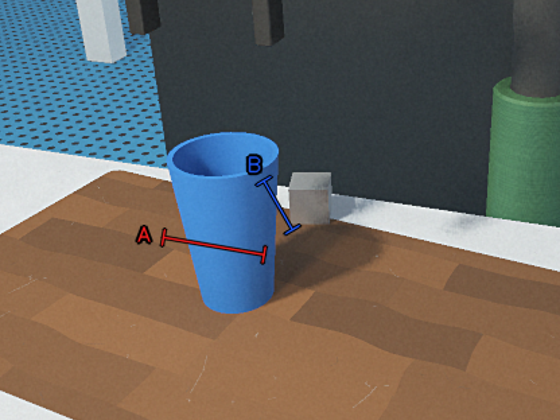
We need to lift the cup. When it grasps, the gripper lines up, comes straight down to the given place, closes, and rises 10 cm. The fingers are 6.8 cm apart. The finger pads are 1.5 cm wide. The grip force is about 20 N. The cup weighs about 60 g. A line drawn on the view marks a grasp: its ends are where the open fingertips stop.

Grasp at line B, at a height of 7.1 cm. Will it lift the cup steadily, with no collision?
No.
